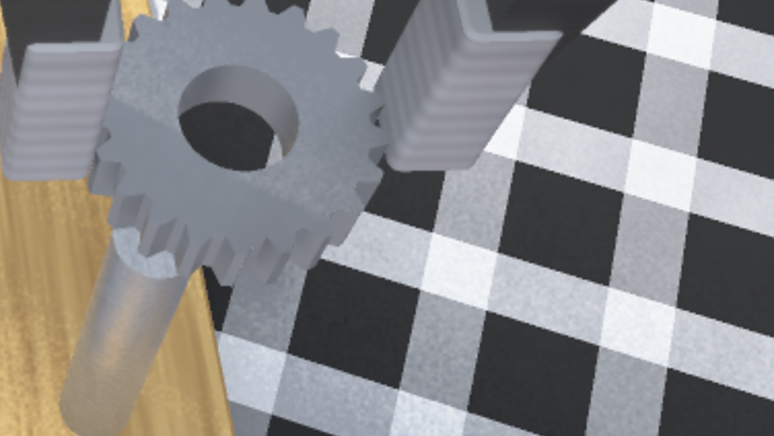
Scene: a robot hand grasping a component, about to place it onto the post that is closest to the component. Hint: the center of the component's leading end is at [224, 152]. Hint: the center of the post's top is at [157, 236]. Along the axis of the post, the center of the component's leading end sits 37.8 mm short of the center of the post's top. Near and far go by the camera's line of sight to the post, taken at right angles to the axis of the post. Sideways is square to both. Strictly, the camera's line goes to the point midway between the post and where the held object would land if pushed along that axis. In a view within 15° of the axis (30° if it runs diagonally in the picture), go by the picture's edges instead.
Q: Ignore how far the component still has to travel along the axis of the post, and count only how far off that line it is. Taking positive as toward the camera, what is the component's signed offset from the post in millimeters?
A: +7 mm
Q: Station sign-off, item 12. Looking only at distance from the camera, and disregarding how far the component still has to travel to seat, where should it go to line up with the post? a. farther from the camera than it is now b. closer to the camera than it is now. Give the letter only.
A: a
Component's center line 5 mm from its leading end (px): [233, 129]
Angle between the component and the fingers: 0°
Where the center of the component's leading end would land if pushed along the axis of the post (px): [165, 295]
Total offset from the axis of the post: 8 mm
